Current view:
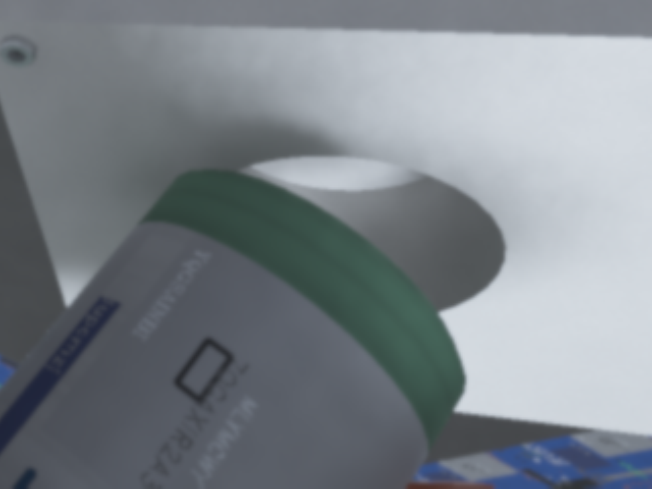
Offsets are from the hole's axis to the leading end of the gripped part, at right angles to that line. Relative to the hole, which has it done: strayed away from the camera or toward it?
toward
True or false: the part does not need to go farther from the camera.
False
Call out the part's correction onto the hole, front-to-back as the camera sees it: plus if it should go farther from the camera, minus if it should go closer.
+11.4 mm
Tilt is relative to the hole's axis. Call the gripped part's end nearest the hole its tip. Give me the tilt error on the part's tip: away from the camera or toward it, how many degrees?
Toward the camera, 3°
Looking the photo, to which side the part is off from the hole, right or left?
Left
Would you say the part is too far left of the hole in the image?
Yes
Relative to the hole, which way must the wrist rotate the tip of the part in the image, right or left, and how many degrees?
Left, 30 degrees
